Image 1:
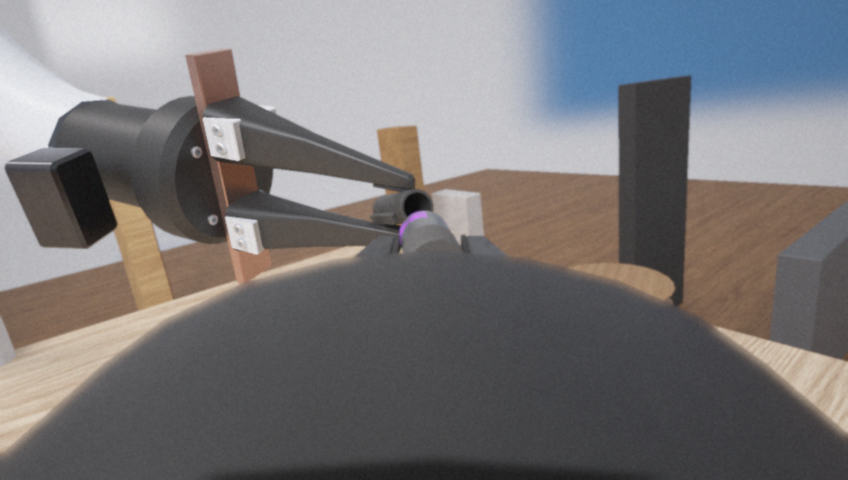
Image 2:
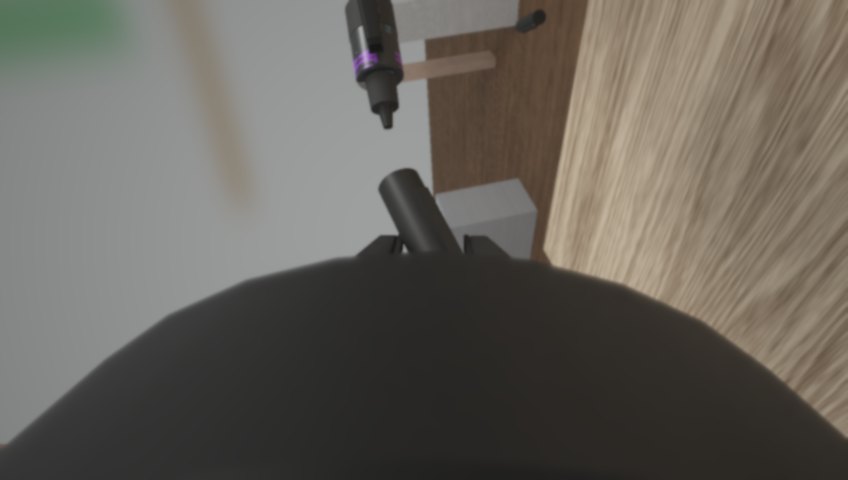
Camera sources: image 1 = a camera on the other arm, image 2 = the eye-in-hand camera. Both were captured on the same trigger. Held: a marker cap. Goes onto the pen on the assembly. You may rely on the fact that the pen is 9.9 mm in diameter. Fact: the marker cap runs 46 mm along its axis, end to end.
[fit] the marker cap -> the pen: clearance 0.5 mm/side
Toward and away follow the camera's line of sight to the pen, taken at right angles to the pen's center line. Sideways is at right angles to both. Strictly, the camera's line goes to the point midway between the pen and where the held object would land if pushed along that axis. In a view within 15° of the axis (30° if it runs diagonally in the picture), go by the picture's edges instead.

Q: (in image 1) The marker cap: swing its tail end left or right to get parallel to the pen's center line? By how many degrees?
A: right, 17°
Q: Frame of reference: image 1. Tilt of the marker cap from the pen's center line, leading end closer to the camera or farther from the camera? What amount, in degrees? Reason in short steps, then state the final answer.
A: Leading end at [417, 206]
30 mm back along its center line: [395, 208]
If it were straight, that would be at [409, 189]
The difference has a component of 11.7 px farther from the camera
At about 2.24 px/mm, that's 11.7 / 2.24 = 5.2 mm
Its tail end leans asin(5.2 / 30) = 10° that way, so its leading end points closer to the camera
Answer: closer, 10°
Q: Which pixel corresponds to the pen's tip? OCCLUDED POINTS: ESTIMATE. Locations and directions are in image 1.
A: [417, 219]
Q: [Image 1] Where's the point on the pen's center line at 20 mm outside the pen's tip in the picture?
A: [412, 204]
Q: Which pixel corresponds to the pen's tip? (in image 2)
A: [388, 127]
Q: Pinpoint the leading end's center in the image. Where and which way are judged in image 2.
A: [398, 182]
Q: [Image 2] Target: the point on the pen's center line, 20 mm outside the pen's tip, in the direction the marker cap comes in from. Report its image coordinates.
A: [398, 188]
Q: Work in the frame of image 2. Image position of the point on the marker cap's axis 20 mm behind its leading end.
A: [425, 235]
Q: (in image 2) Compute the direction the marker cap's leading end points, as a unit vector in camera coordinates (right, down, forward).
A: [-0.41, -0.81, 0.41]
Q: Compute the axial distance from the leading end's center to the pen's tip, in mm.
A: 17.5 mm
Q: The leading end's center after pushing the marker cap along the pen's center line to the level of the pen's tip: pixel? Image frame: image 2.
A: [389, 129]
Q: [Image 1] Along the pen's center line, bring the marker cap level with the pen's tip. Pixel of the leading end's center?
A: [423, 220]
